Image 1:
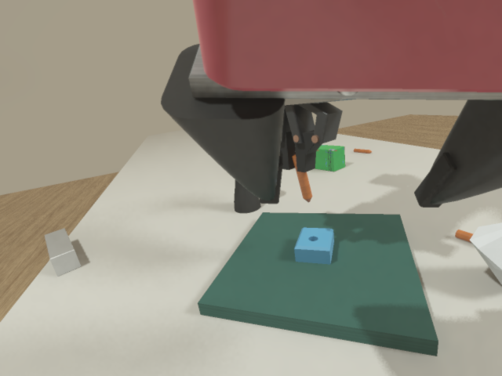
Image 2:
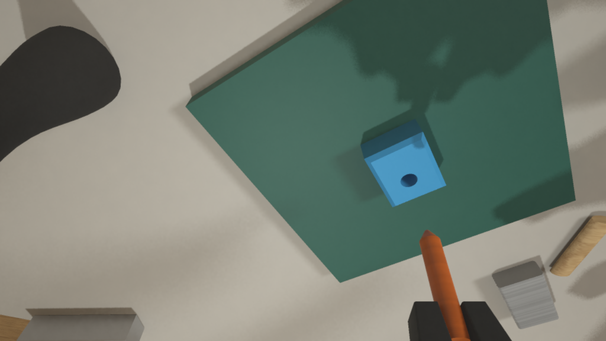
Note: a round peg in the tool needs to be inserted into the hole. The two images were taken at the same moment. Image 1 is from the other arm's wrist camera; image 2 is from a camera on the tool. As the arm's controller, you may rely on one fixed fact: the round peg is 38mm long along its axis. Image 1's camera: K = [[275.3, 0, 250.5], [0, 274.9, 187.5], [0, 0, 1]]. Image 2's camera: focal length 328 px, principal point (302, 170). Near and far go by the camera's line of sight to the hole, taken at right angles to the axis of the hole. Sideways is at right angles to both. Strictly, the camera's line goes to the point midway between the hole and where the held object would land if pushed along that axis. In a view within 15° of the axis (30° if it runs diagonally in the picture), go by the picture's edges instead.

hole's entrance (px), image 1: (313, 238)
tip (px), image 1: (308, 201)
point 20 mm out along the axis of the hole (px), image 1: (311, 215)
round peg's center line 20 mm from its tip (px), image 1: (302, 178)
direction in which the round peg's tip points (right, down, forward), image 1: [0.29, 0.88, 0.37]
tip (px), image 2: (426, 231)
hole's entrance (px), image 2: (409, 180)
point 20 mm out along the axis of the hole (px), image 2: (422, 211)
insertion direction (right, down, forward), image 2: [0.00, -0.59, 0.81]
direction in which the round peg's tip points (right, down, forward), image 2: [0.04, -0.71, 0.70]
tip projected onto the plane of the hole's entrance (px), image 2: (405, 179)
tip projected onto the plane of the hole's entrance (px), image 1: (312, 237)
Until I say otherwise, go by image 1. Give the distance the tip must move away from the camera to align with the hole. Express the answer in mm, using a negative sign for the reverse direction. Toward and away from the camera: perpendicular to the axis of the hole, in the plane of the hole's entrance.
-1.4
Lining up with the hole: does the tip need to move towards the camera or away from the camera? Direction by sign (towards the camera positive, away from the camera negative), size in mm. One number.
1.4
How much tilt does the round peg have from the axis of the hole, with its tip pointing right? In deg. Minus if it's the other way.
8
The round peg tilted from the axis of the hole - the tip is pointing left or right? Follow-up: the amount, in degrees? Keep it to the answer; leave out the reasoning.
right, 8 degrees
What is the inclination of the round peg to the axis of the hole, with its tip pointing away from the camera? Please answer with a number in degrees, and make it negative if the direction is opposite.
6
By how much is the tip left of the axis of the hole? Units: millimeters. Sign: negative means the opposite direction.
0.9
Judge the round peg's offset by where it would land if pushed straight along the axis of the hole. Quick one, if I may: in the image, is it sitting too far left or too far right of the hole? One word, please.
left
